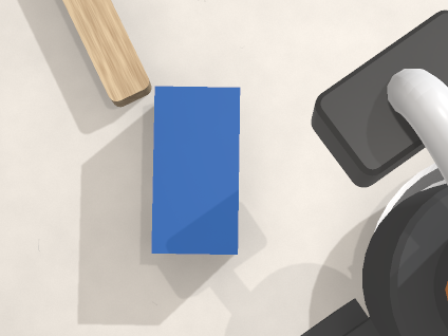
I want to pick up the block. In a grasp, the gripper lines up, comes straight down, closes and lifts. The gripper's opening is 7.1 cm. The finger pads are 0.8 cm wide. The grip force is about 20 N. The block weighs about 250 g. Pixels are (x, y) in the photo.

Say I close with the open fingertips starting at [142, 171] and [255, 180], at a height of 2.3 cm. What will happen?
It's held firmly, and lifts cleanly.
